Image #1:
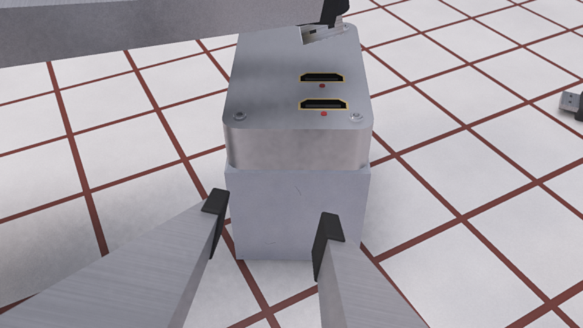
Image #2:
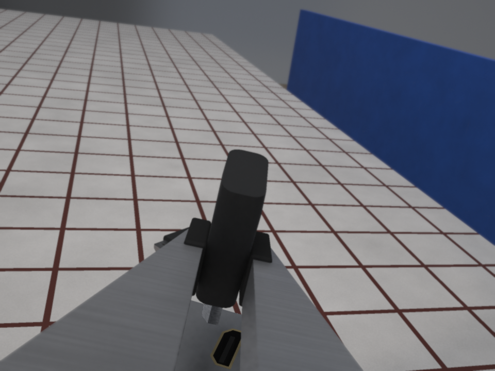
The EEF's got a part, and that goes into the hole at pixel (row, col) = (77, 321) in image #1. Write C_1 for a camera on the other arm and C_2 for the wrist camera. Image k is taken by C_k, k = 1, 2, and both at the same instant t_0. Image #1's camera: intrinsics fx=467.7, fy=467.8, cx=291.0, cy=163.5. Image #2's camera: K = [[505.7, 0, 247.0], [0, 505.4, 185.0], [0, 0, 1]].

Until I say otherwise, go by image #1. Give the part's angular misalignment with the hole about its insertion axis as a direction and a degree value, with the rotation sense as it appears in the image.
anticlockwise 13 deg
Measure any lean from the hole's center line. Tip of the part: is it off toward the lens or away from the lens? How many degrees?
Away from the lens, 8°
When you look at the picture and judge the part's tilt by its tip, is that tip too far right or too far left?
The tip is too far right.
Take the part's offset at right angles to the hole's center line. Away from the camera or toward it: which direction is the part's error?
Away from the camera.
